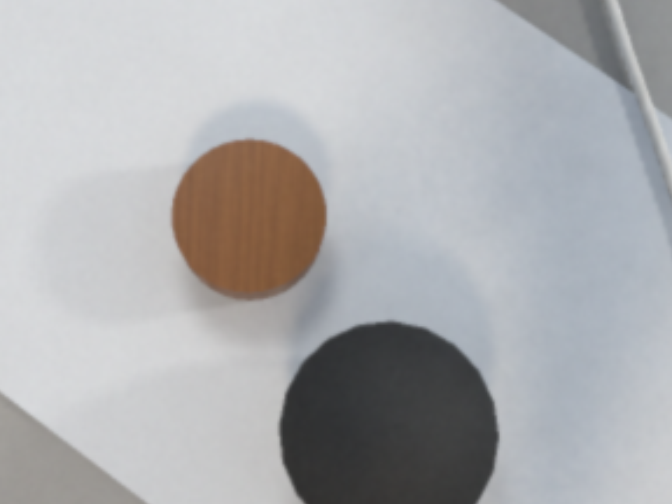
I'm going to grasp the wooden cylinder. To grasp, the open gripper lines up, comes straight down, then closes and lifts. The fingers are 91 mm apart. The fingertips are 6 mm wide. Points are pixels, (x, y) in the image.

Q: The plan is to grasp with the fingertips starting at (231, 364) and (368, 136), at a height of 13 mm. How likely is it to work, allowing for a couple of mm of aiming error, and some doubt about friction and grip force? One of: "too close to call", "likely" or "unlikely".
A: too close to call
